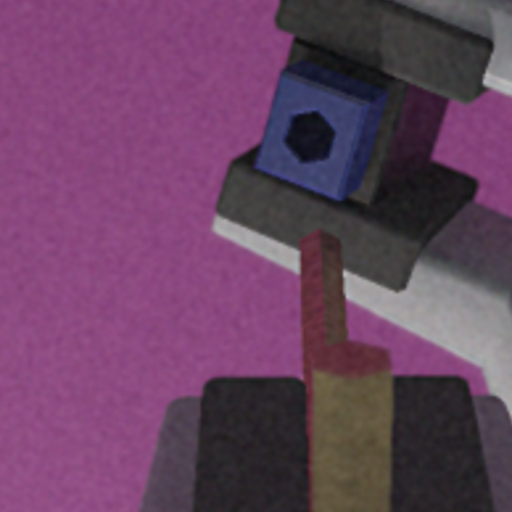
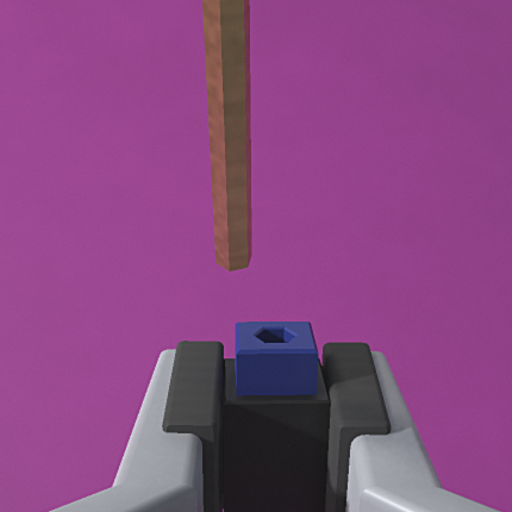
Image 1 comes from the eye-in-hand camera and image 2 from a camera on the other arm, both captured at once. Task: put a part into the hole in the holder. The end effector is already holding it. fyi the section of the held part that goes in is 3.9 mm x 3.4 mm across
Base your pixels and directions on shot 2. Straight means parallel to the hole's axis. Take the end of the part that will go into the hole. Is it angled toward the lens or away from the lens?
Away from the lens
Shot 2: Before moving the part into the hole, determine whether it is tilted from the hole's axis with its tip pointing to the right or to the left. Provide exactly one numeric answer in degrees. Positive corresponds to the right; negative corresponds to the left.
+0.6
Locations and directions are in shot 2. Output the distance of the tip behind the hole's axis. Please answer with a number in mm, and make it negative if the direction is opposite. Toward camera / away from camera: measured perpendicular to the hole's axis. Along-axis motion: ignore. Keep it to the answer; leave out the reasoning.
-7.2
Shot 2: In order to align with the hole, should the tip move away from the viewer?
yes
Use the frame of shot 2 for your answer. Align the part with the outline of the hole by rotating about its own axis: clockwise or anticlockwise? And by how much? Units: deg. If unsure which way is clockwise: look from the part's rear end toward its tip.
clockwise, 15.0 degrees
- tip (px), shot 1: (319, 249)
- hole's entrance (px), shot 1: (309, 136)
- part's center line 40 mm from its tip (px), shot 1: (333, 502)
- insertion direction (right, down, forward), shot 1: [0.37, -0.30, 0.88]
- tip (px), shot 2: (233, 260)
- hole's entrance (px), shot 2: (275, 334)
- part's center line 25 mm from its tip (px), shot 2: (227, 33)
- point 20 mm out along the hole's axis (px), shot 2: (278, 165)
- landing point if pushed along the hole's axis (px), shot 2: (233, 361)
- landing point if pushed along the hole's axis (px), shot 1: (365, 216)
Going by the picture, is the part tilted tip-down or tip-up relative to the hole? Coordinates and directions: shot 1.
tip-up
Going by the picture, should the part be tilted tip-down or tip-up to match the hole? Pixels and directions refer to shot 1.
tip-down
